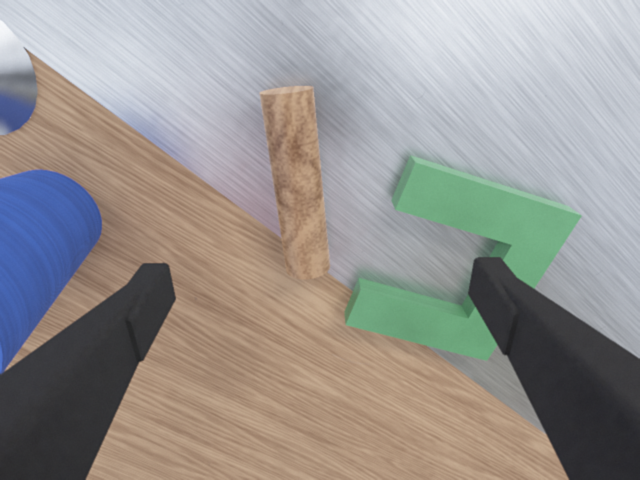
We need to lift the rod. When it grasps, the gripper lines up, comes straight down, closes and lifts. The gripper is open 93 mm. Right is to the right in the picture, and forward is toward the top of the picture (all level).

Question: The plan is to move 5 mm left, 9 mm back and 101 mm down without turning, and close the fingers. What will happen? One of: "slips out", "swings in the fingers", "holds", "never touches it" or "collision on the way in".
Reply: slips out

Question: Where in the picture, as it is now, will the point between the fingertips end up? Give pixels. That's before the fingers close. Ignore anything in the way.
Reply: (310, 194)
